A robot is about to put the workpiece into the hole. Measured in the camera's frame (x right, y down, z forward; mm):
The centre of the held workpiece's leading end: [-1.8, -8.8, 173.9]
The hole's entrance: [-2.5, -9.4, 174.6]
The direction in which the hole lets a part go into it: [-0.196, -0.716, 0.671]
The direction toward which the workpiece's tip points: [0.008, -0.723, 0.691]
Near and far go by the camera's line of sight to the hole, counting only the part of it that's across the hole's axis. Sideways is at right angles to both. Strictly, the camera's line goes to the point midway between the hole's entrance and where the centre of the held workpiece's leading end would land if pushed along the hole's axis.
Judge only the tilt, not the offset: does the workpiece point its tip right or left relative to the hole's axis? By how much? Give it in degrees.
11.4° right
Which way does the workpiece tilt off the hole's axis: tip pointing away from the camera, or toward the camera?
Away
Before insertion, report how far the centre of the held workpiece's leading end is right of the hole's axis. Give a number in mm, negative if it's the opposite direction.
+0.6
